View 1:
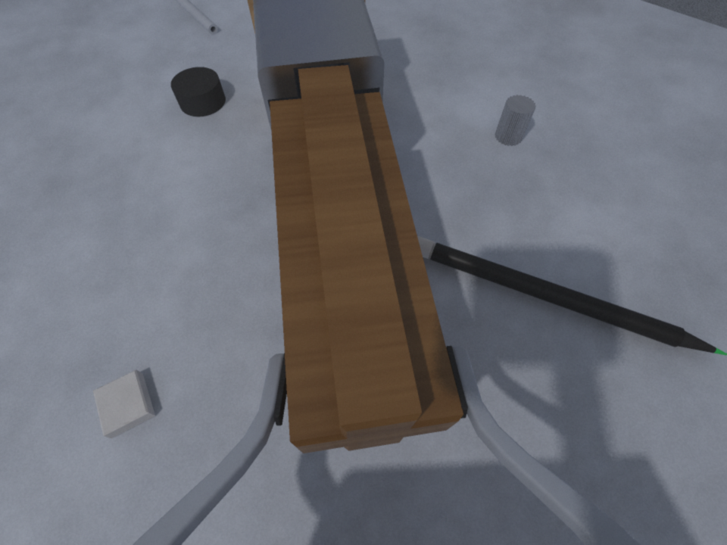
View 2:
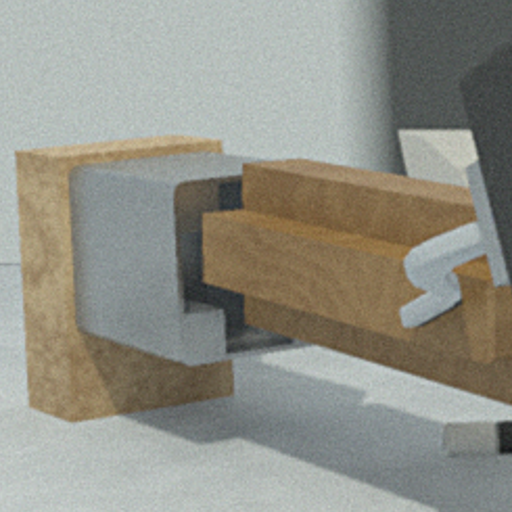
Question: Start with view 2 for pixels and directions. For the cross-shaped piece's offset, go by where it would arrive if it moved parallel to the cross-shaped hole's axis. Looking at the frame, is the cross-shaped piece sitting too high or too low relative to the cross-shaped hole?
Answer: Too high

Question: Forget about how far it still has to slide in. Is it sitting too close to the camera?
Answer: Yes

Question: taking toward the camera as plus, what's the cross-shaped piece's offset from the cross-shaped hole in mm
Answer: +2.3 mm

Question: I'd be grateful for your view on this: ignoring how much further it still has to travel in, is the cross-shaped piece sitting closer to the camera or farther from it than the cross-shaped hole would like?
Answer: closer

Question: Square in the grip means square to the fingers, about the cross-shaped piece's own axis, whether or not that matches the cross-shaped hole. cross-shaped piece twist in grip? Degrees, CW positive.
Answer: +2.4°

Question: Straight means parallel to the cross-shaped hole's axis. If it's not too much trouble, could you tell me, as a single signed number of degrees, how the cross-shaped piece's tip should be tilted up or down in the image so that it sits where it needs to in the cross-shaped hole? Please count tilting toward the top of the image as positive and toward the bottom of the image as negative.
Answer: -1.6°
